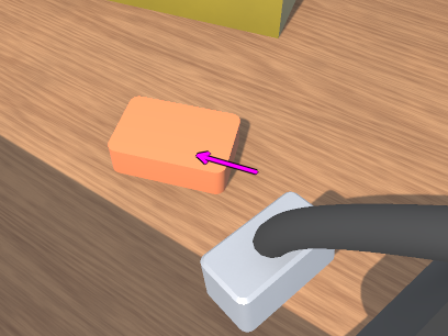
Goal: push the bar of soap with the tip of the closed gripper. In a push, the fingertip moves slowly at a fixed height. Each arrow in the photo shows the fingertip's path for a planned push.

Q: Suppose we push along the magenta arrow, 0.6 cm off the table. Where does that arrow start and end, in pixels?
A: From [256, 172] to [198, 155]

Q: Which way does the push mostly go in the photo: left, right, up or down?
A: left

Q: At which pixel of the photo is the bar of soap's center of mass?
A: [176, 143]

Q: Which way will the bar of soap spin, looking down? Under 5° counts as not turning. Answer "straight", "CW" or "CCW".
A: straight
